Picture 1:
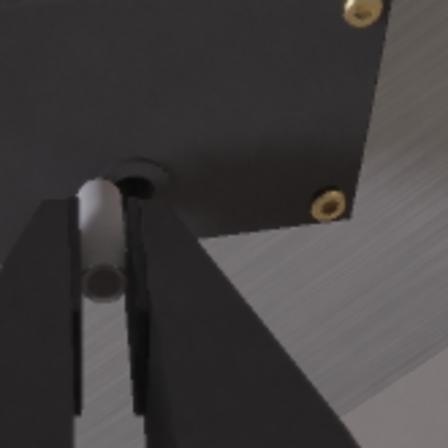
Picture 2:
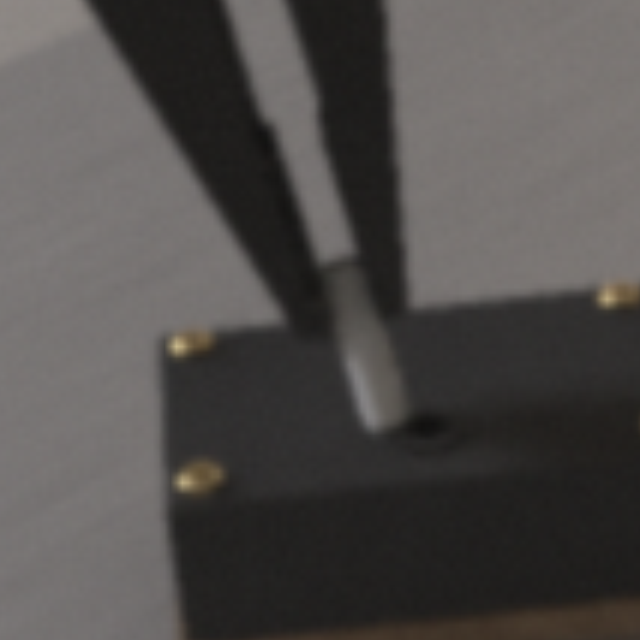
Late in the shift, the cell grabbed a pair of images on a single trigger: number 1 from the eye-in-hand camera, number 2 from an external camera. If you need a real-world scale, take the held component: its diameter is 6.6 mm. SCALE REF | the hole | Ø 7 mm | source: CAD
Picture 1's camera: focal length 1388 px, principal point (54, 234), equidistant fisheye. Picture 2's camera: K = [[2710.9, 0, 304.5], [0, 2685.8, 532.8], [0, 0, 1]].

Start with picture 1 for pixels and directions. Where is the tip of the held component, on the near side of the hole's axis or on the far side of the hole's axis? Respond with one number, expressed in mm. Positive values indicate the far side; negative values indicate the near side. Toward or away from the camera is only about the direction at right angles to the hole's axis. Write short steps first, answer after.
Picture 1: tip at (99, 198), hole at (131, 194)
Picture 2: tip at (388, 418), hole at (426, 424)
Let g be the gap along the axis, d the offset away from picture 1's camera, and s the offset to the right in picture 1
s ≈ -4.8 mm
In picture 1 it looks -1.1 mm out along the axis: 0.68 g + 0.73 d + 0.01 s = -1.1
In picture 2 it looks 1.3 mm out along the axis: 0.83 g - 0.52 d + 0.2 s = 1.3
Solving: g = 1.1 mm, d = -2.5 mm
So: -2.5
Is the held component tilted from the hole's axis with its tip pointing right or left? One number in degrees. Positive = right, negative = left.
7
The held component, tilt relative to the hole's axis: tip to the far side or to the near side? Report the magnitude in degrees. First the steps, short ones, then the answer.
If it were straight, the held component would be seen about 43° from end-on
It's seen about 28° from end-on
Its back end leans 43 - 28 = 15° to the near side, so its tip points to the far side
So: 15 degrees to the far side
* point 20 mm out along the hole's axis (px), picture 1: (164, 284)
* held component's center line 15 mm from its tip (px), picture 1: (102, 248)
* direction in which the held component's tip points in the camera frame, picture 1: [0.00, -0.49, 0.87]
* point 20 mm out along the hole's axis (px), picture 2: (416, 307)
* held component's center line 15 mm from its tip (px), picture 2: (358, 325)
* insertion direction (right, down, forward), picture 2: [0.09, 0.81, 0.58]
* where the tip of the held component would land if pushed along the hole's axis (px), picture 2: (389, 424)
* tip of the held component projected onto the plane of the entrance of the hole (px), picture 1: (97, 193)
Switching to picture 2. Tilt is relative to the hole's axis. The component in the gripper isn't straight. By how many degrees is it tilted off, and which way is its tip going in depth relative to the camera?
13°, tip toward the camera
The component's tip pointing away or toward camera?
toward
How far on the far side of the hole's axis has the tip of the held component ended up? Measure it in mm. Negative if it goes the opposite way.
0.7
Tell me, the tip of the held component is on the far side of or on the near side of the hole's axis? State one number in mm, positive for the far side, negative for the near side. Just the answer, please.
0.7
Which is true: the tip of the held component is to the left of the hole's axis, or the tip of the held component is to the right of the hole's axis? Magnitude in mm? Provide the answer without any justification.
5.4 mm left
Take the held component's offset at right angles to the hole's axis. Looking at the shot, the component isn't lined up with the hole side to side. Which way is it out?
Left
